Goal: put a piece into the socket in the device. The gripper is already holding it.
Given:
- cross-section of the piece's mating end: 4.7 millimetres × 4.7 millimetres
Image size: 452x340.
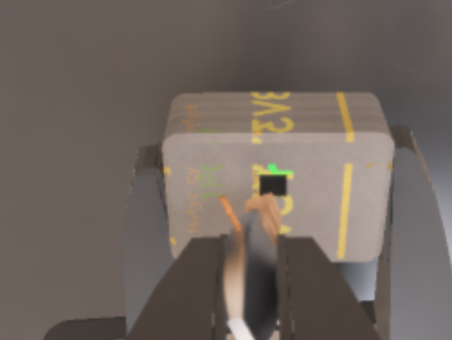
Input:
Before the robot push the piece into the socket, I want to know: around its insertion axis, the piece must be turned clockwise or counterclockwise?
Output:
Clockwise
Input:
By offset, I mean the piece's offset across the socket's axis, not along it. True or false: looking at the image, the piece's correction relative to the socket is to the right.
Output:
True
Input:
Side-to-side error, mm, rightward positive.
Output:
-1.7 mm
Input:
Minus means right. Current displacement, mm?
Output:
1.7 mm
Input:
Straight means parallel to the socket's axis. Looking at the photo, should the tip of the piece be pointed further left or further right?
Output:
It should be pointed further left.
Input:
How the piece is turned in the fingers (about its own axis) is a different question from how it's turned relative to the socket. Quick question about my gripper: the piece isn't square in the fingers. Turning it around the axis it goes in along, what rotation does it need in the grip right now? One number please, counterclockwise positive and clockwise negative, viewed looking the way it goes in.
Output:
-22°
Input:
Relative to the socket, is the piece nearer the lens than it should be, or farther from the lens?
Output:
Farther
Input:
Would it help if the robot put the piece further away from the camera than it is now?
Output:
No
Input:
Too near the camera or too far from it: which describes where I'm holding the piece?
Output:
Too far from it.
